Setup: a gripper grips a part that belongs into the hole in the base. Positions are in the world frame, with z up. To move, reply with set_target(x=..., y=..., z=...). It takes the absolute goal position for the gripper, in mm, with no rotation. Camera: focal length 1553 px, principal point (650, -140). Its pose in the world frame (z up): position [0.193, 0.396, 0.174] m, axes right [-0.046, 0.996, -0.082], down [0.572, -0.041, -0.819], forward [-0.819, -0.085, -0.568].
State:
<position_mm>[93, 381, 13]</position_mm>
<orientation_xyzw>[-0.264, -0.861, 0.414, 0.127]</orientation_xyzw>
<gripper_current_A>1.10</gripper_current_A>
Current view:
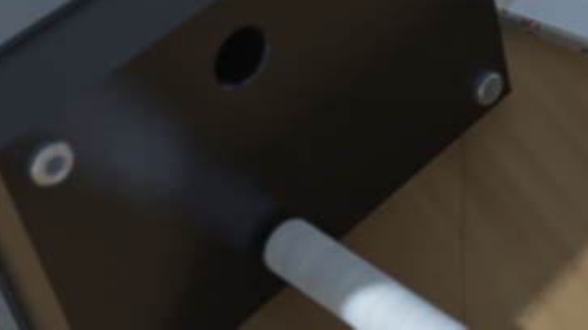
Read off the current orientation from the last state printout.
[-0.264, -0.861, 0.414, 0.127]
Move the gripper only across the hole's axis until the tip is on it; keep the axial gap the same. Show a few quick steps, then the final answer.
Now at [93, 381, 13]
Move by [-2, 2, 32]
x: 93 - 2 = 91
y: 381 + 2 = 383
z: 13 + 32 = 45
Answer: set_target(x=91, y=383, z=45)
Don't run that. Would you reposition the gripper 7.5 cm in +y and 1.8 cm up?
set_target(x=93, y=456, z=31)
